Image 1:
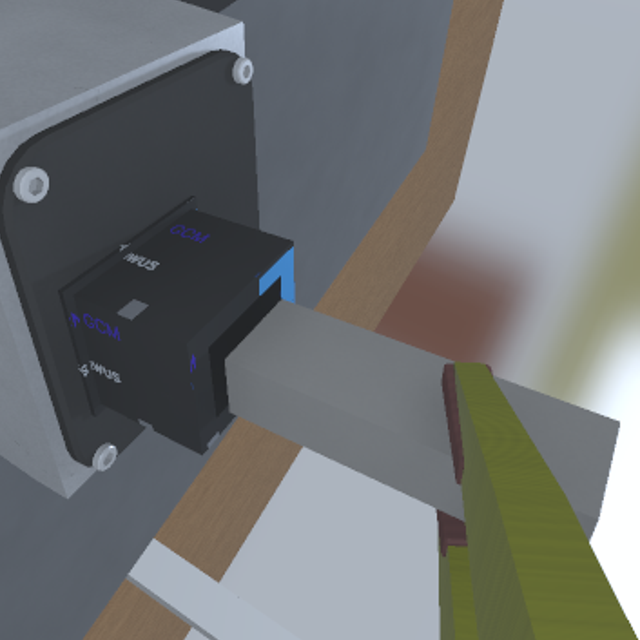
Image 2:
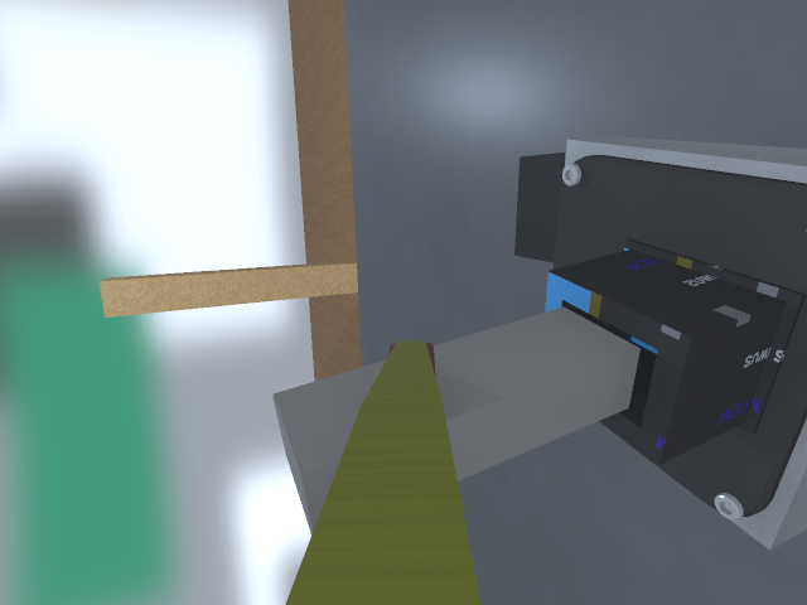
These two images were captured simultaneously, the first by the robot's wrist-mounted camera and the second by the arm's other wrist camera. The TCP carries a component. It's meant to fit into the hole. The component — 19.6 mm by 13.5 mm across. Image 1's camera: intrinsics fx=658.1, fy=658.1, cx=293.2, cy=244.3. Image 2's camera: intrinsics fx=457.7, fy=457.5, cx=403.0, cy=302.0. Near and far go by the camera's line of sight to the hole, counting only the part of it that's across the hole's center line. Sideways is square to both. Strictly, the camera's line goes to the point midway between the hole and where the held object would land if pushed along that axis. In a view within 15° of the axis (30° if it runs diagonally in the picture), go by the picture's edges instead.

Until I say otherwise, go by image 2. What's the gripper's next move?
It's lined up and straight, so slide it straight in.
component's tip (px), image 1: [255, 353]
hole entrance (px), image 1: [249, 344]
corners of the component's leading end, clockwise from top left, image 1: [281, 298], [282, 348], [228, 411], [223, 359]
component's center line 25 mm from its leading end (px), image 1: [374, 402]
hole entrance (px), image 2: [599, 359]
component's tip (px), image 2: [595, 354]
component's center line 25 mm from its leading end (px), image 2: [492, 390]
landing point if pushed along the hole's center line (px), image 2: [600, 352]
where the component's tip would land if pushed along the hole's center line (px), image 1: [250, 351]
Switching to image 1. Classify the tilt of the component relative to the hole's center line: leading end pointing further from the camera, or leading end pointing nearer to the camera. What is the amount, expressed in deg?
0 deg
